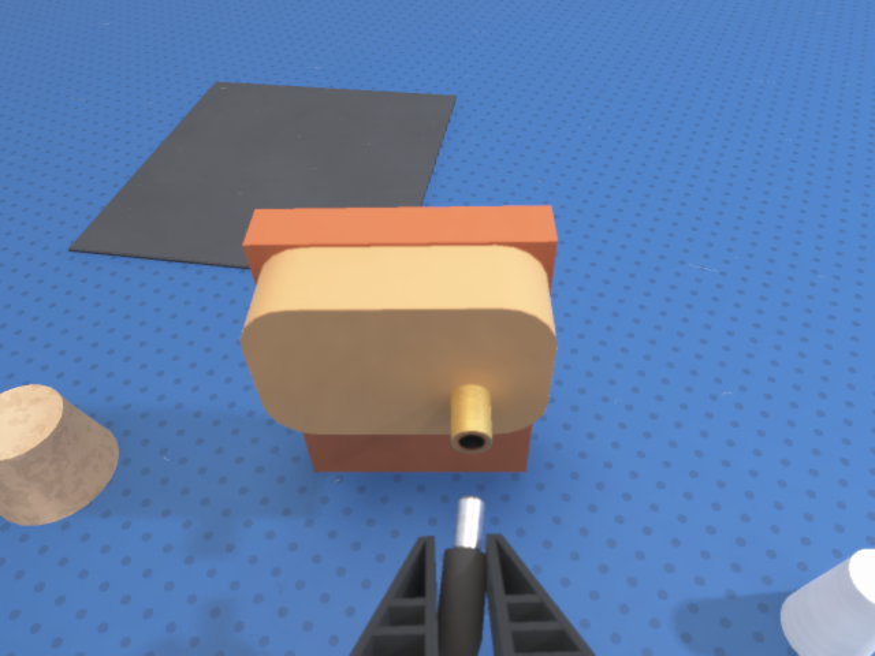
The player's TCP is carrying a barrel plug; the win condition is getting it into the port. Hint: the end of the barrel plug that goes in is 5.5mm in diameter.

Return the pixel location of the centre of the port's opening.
[471, 442]
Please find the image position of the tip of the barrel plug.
[471, 498]
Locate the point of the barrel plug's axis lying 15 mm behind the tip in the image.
[464, 574]
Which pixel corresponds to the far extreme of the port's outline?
[471, 449]
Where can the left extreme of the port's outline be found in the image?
[458, 442]
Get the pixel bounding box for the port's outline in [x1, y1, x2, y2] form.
[458, 434, 485, 449]
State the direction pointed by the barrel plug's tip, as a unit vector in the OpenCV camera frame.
[0.12, -0.85, 0.51]
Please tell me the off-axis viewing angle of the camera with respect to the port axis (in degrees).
57
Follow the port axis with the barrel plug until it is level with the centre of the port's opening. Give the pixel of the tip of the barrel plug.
[470, 455]
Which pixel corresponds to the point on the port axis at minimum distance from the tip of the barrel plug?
[472, 486]
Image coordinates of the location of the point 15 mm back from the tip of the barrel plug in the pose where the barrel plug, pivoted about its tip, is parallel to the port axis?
[473, 570]
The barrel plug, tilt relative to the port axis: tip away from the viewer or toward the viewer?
Toward
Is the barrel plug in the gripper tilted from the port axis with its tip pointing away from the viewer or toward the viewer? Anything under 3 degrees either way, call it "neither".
Toward
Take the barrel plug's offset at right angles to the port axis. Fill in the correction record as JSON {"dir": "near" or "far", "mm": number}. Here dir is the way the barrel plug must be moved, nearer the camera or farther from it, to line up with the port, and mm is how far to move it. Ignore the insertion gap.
{"dir": "near", "mm": 5.1}
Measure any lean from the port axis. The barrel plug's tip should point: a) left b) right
a
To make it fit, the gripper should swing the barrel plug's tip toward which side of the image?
Left
